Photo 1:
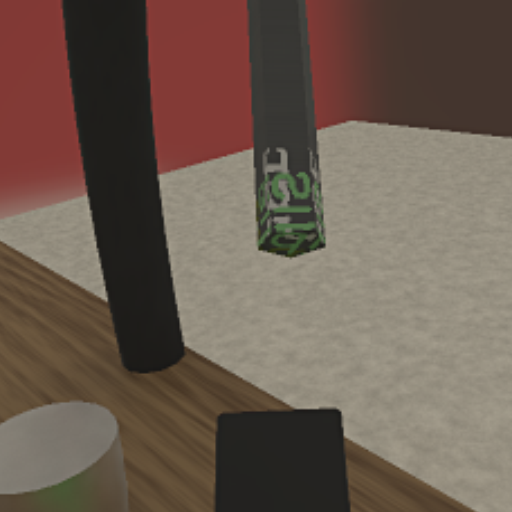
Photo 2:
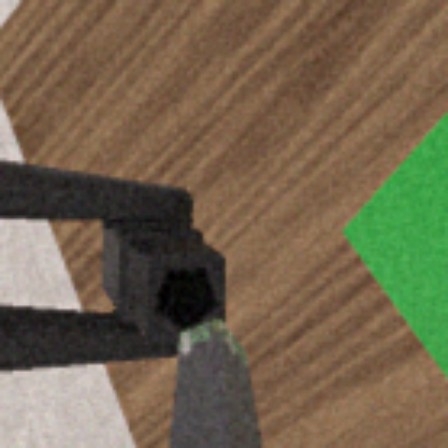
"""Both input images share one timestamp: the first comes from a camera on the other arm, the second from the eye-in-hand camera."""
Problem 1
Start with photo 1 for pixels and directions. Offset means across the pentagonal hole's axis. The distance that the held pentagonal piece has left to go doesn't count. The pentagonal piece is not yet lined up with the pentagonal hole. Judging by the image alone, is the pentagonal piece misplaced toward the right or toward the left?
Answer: Toward the right
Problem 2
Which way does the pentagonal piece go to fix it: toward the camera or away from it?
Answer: Away from the camera, 2.4 mm.
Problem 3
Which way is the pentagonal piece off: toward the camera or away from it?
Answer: Toward the camera, 2.4 mm.
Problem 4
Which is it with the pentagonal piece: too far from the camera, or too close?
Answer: Too close to the camera, 2.4 mm.
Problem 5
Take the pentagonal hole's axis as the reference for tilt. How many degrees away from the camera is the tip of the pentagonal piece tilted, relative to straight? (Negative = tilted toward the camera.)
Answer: 13°
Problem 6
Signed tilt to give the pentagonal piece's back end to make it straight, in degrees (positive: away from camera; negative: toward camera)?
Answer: +13°
